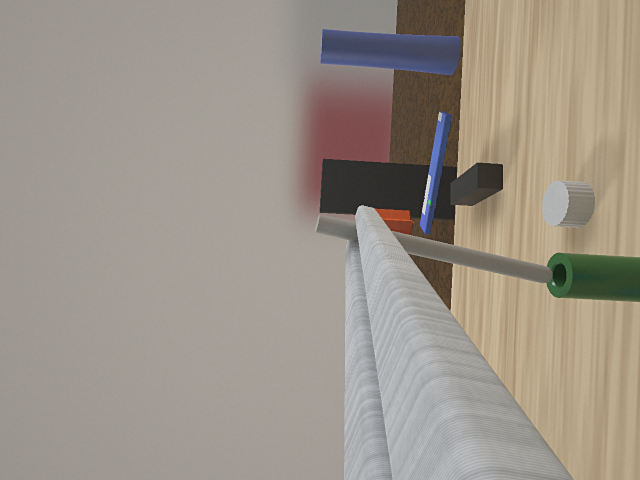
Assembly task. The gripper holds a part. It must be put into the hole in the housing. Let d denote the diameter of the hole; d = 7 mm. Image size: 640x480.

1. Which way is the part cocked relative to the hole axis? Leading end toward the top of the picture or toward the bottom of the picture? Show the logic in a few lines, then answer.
Leading end at (550, 276)
50 mm back along its center line: (383, 238)
If it were straight, that would be at (376, 266)
The difference has a component of 28.1 px toward the top of the picture
At about 3.6 px/mm, that's 28.1 / 3.6 = 7.8 mm
Its rear end leans asin(7.8 / 50) = 9° that way, so its leading end points toward the bottom of the picture
So: down
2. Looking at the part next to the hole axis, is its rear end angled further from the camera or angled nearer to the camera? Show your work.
If it were straight, the part would be seen about 60° from end-on
It's seen about 55° from end-on
Its rear end leans 60 - 55 = 5° nearer to the camera, so its leading end points further from the camera
So: nearer
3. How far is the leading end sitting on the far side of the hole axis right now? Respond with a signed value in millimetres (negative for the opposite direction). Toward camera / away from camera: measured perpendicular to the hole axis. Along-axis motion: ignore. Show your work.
Leading end at (550, 276), hole at (558, 275)
Gap along the axis ≈ 4.0 mm
Pushed straight in, it lands at (564, 277)
Its miss has a component of 6.1 px nearer to the camera
Scale that way ≈ 2.08 px/mm
Offset = 6.1 / 2.08 = 2.9 mm
So: -2.9
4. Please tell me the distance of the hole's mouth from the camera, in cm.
14.5 cm
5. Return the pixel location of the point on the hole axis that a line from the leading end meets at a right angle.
(544, 274)
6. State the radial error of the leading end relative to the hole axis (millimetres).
3.0 mm
